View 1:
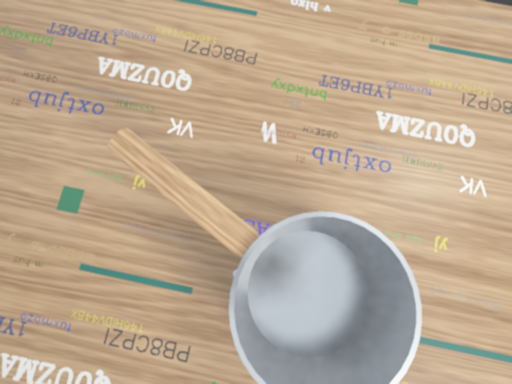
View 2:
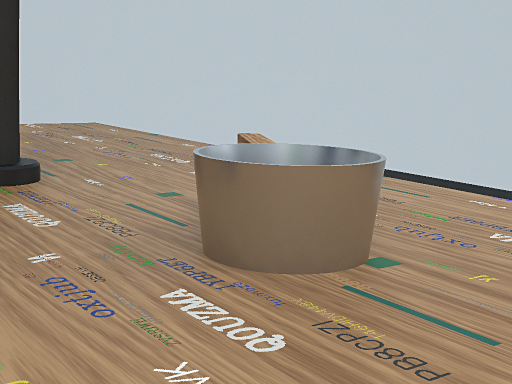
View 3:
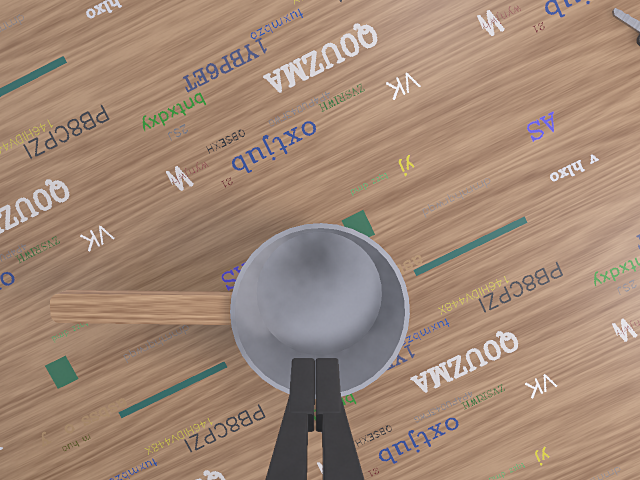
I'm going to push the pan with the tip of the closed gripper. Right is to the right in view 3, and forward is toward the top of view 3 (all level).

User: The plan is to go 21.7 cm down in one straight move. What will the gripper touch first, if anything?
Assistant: Nothing
